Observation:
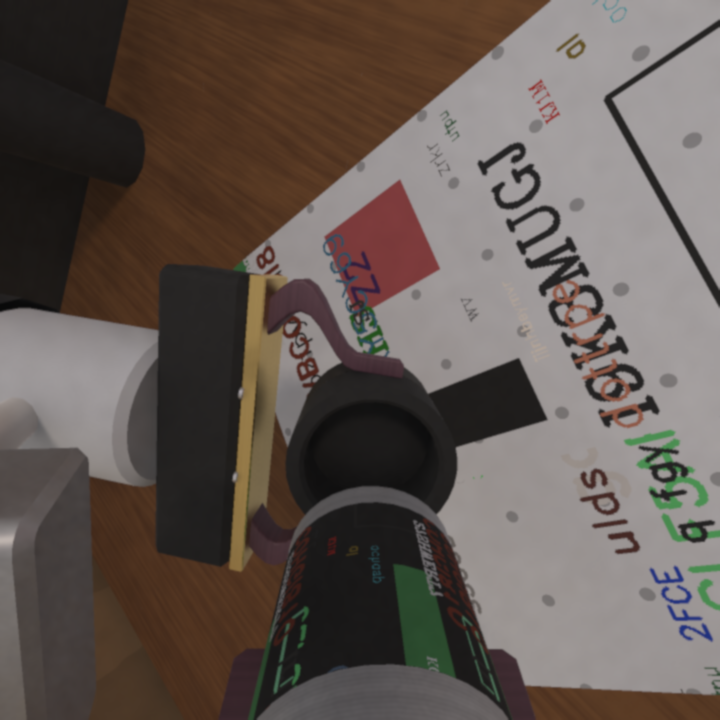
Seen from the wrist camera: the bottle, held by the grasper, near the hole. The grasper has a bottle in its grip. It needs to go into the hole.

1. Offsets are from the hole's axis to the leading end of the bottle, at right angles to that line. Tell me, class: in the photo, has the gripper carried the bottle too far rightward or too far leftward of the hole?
It has carried it too far leftward.
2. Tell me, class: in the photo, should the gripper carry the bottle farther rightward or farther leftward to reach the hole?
It should carry it farther rightward.
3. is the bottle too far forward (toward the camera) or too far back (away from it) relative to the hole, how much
too far back, 12.1 mm
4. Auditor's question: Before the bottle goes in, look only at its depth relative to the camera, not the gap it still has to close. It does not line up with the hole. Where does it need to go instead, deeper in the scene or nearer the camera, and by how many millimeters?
Nearer the camera, 12.1 mm
